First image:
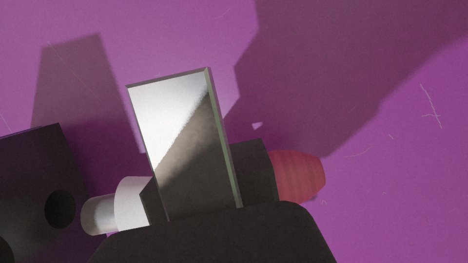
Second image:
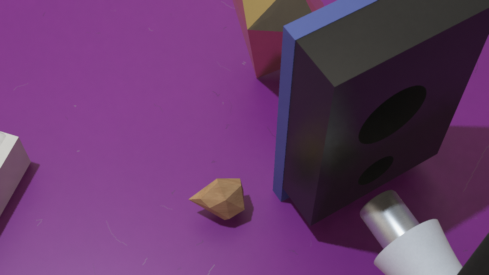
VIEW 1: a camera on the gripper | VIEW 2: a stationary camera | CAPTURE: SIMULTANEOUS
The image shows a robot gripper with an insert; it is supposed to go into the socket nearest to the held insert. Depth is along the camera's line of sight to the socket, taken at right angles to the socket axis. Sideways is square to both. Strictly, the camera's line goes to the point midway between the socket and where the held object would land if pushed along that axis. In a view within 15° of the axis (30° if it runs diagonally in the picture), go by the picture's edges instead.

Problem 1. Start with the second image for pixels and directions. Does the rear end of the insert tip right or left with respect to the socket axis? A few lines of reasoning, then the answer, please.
Tip at [376, 202]
20 mm back along its center line: [409, 247]
If it were straight, that would be at [411, 246]
The difference has a component of 2.0 px left
At about 2.85 px/mm, that's 2.0 / 2.85 = 0.7 mm
Its rear end leans asin(0.7 / 20) = 2° that way, so its tip points right
=> left
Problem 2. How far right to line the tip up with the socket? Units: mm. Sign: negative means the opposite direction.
7.0
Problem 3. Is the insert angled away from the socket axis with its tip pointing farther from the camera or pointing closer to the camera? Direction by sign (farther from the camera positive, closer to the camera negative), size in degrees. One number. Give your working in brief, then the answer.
Tip at [376, 202]
20 mm back along its center line: [409, 247]
If it were straight, that would be at [411, 246]
The difference has a component of 0.2 px farther from the camera
At about 0.65 px/mm, that's 0.2 / 0.65 = 0.3 mm
Its rear end leans asin(0.3 / 20) = 1° that way, so its tip points closer to the camera
=> -1
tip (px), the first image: [92, 216]
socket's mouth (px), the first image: [61, 208]
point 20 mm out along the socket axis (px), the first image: [105, 199]
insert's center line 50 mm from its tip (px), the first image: [206, 193]
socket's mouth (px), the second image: [375, 170]
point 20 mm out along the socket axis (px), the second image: [409, 212]
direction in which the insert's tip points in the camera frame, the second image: [-0.50, -0.75, 0.44]
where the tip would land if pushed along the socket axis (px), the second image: [360, 181]
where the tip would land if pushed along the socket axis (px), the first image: [70, 220]
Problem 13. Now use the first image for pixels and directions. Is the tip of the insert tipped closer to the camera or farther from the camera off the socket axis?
closer
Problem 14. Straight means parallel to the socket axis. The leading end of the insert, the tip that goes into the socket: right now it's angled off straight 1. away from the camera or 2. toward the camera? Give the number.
2
